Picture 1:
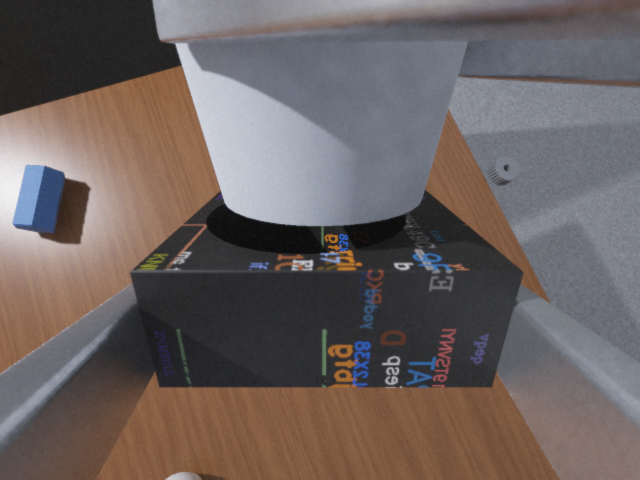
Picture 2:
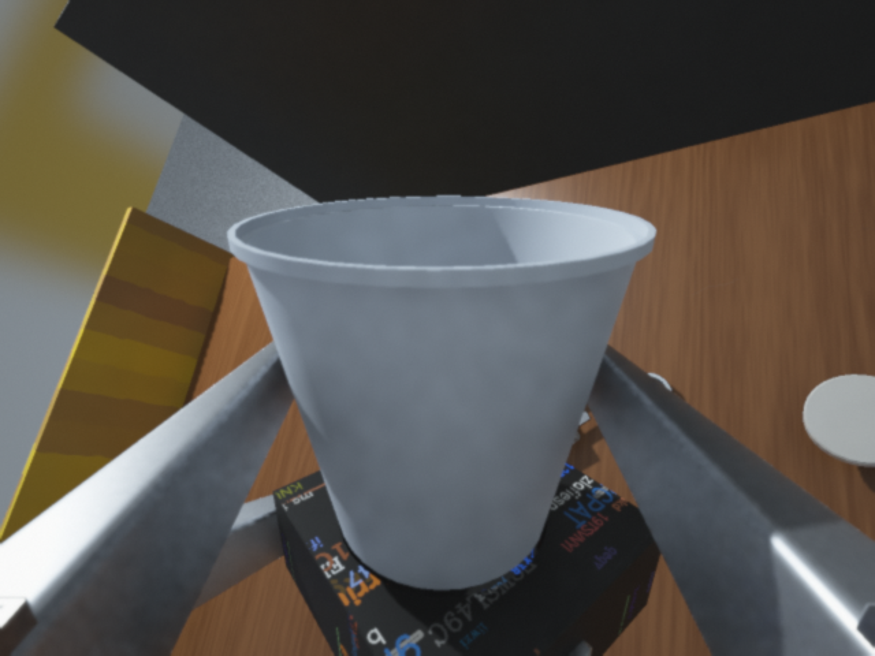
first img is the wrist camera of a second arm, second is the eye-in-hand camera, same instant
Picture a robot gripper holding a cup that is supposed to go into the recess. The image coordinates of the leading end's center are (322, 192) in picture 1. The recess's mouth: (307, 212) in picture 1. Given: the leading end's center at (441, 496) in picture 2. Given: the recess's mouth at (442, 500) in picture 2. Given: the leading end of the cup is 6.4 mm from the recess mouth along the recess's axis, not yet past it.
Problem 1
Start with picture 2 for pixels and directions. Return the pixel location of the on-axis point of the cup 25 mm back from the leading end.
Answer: (441, 404)
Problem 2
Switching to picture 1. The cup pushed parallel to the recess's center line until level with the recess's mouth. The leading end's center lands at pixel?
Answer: (322, 217)
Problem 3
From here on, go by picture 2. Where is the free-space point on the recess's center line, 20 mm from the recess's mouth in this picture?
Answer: (443, 433)
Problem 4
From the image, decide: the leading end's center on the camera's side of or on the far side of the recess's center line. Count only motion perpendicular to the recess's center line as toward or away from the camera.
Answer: camera's side
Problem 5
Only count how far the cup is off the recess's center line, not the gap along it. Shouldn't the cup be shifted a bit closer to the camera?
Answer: No
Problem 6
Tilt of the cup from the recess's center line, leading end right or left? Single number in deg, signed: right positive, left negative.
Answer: +1
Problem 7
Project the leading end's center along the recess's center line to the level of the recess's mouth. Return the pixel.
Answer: (441, 517)
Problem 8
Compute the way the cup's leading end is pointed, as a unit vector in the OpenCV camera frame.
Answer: [0.01, 0.92, 0.38]
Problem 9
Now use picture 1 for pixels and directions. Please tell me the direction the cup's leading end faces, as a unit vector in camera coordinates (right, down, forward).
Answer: [0.01, 0.92, 0.39]
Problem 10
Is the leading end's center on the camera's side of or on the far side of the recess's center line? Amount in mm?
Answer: 3.6 mm to the camera's side
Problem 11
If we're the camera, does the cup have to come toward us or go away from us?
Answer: away from us
